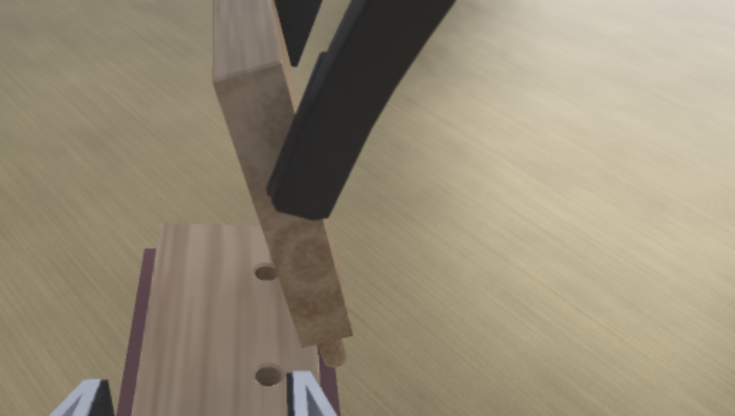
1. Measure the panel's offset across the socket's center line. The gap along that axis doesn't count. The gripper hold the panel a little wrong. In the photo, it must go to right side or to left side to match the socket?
Left side
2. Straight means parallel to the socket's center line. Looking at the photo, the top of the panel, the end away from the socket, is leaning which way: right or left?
left
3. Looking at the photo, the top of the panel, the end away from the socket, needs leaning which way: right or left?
right
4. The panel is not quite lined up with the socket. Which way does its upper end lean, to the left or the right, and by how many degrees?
To the left, 17.4°
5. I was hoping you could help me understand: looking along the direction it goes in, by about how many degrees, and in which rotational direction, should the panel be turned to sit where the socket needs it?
2.5° clockwise
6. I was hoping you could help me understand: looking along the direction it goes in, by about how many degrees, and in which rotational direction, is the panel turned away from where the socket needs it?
2.5° counterclockwise
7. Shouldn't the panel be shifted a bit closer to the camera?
Yes
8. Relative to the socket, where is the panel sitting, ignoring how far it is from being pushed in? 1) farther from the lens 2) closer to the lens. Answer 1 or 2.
1
